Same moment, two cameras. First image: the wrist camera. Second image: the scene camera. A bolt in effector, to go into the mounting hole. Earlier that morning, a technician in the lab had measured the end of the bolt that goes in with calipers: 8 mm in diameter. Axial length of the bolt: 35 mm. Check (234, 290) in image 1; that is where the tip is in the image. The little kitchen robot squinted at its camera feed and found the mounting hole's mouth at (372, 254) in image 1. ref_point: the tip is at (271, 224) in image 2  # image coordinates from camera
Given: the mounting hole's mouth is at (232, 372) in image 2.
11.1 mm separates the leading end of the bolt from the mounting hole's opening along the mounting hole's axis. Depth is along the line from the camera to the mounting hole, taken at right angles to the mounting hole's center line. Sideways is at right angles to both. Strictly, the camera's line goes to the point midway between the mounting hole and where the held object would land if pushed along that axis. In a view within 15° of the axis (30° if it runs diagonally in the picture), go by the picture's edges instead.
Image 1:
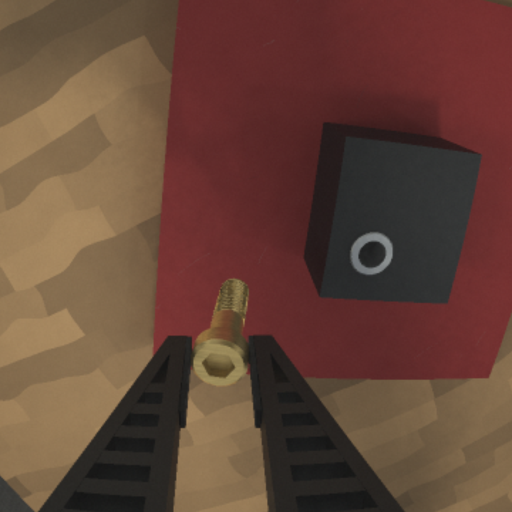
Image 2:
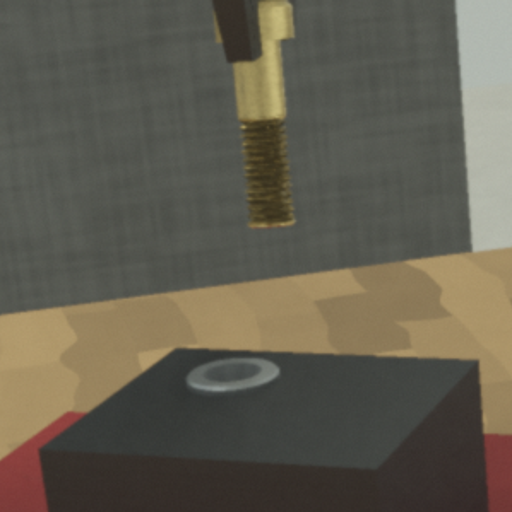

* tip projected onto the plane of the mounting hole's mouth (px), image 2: (278, 289)
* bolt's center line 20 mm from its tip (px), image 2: (260, 100)
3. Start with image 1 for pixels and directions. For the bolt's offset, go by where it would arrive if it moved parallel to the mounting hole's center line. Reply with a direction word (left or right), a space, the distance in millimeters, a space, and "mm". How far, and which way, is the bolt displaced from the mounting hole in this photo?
left 40.0 mm
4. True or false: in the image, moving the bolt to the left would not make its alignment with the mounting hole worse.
False
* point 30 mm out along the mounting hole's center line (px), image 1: (405, 299)
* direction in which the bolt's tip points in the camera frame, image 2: [0.06, 0.96, 0.27]
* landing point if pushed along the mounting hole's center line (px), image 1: (233, 274)
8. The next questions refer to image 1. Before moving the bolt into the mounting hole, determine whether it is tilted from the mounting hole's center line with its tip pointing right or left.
right
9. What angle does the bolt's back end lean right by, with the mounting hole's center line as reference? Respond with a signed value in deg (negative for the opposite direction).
-7
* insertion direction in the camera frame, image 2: [0.06, 0.92, 0.39]
